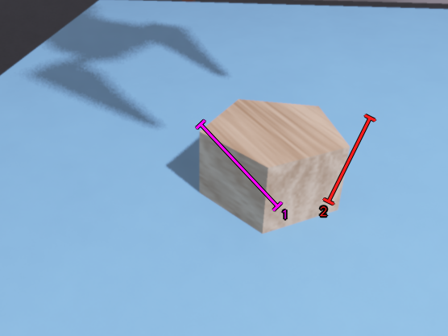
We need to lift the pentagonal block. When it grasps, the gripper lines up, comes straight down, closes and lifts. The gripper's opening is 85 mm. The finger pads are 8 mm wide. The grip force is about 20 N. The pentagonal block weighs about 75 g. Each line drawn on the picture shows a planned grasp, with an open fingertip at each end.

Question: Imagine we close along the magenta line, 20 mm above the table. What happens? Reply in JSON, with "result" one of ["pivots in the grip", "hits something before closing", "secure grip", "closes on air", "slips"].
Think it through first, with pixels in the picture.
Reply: Open fingertips: (200, 124) and (277, 206)
Way in: clear.
The fingers overlap it by 17 mm from their tips.
Width at the pads: 55 mm
Once gripped, the pads press on it about 20° from head-on.
Weight: about 75 g
Center of mass: (271, 159), 20 mm horizontally from the middle of where it's gripped
The pads can hold that.
Answer: {"result": "secure grip"}
